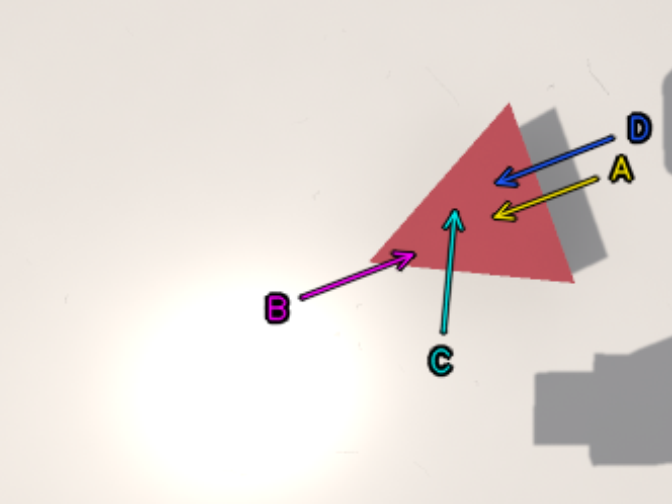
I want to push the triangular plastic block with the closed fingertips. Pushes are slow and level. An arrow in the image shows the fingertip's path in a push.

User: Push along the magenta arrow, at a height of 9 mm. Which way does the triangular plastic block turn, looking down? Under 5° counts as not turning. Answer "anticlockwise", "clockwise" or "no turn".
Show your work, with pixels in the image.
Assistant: The push goes from (302, 297) to (411, 254).
In the image, it goes mostly right.
The center of mass is at (483, 223).
The push's line passes through the center of mass.
Pushing right, through the center of mass, slides it with almost no turn.
Answer: no turn
